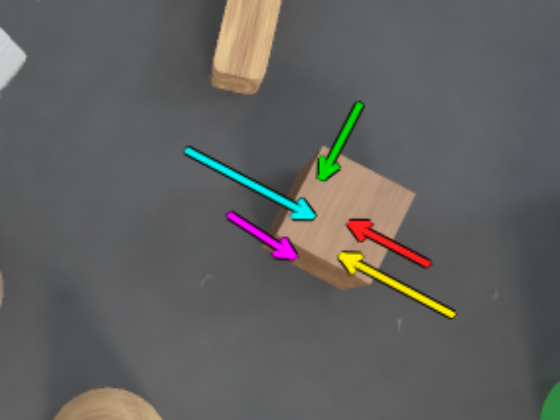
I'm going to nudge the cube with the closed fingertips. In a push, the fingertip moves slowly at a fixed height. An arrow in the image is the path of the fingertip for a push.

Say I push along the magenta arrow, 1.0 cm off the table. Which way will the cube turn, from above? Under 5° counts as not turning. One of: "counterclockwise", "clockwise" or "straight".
counterclockwise
